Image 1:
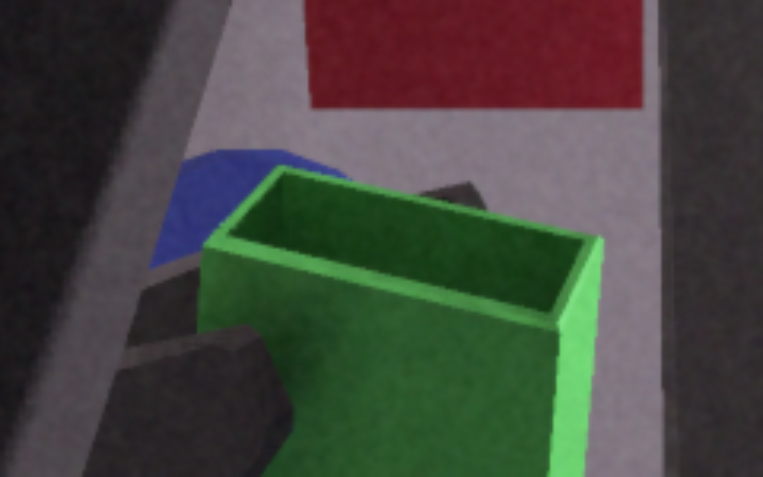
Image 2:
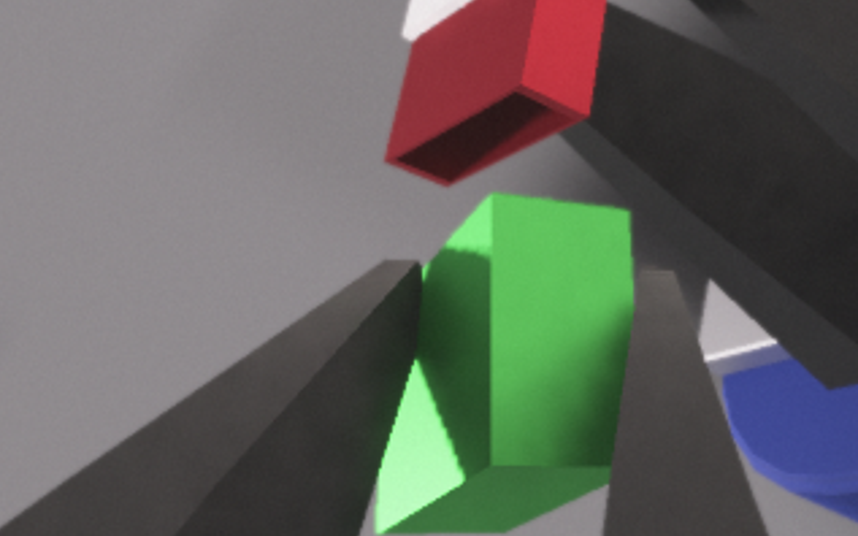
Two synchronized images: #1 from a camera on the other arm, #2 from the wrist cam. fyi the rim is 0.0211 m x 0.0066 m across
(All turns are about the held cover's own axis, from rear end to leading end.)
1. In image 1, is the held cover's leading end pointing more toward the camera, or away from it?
Toward
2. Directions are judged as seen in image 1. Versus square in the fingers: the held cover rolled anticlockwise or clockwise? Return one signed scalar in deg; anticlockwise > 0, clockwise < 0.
27
